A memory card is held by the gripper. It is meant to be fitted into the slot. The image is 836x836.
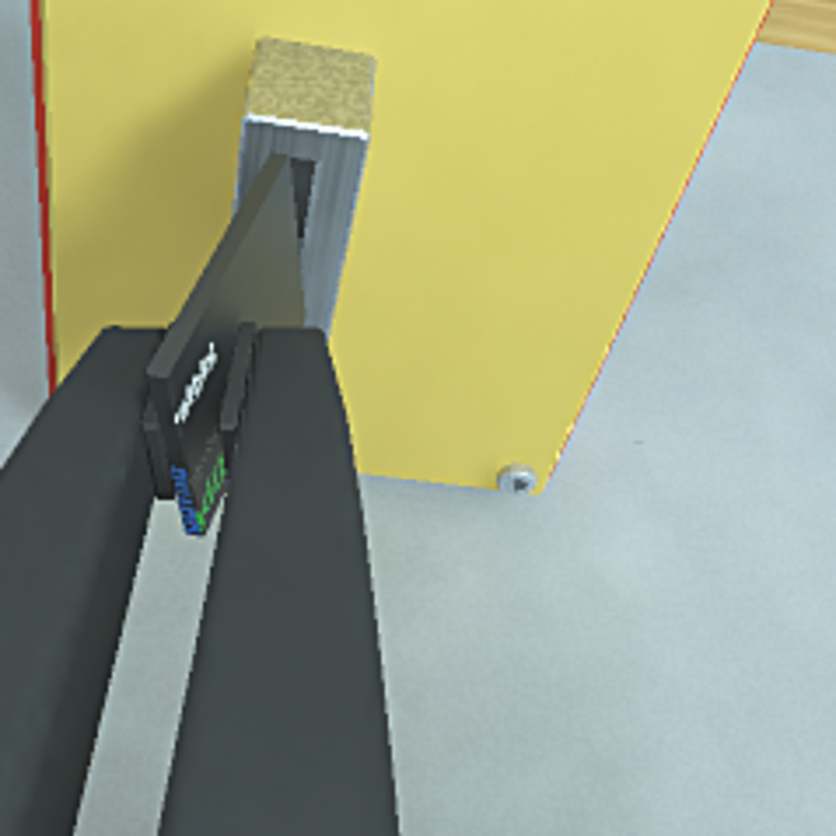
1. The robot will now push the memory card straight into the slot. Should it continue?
No. Tilt the memory card's tail end 14° to the right, pivoting on its leading end. Roll it 12° clockwise, as seen from its tail end. Shift the memory card 3.8 mm further from the camera. Then guide it straight in.
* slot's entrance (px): [288, 243]
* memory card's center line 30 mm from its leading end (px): [184, 445]
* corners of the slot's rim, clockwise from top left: [287, 160], [315, 164], [290, 316], [264, 313]
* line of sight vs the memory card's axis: 46°
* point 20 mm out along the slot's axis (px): [271, 380]
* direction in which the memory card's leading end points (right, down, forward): [0.25, -0.68, 0.69]
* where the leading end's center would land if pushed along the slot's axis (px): [292, 220]
